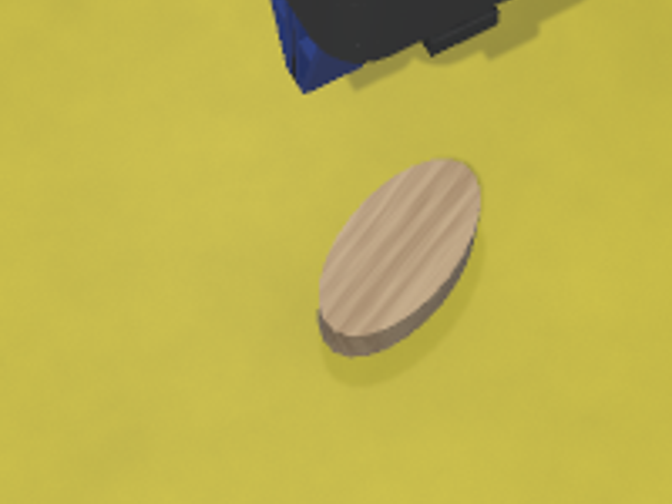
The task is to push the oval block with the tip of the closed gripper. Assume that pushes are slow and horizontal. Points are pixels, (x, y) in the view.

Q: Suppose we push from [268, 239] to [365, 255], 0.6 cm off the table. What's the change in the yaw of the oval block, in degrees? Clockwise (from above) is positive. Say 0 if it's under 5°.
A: 0
